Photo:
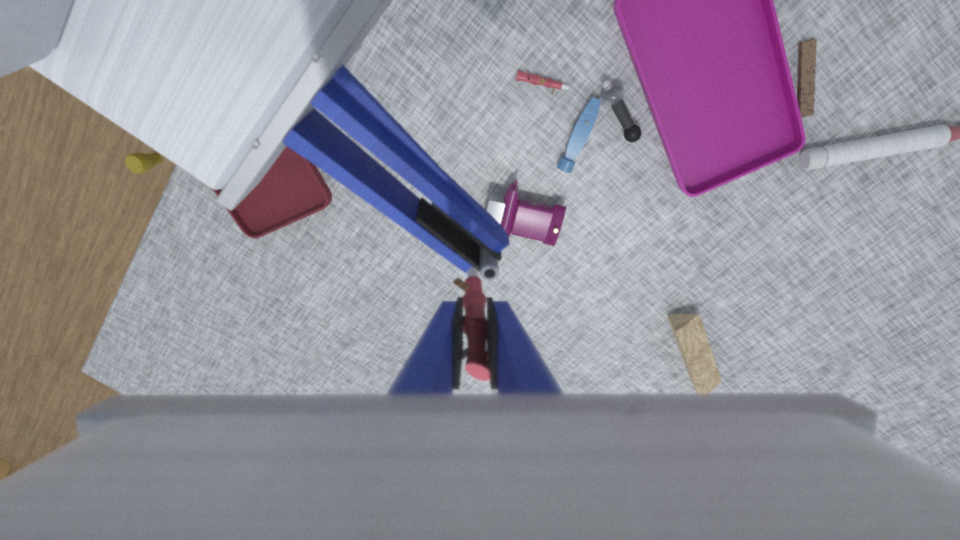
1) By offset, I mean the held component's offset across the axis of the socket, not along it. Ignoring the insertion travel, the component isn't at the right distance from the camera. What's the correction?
Move it farther from the camera.
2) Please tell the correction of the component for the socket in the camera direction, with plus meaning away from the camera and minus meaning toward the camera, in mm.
+2.7 mm
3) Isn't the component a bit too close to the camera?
Yes
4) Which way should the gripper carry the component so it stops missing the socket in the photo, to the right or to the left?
It should carry it to the right.
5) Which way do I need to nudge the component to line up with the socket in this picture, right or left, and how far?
Right, 6.3 mm
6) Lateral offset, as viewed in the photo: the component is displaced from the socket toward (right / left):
Left
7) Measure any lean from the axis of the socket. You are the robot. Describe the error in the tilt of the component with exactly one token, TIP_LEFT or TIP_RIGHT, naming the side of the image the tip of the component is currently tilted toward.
TIP_LEFT
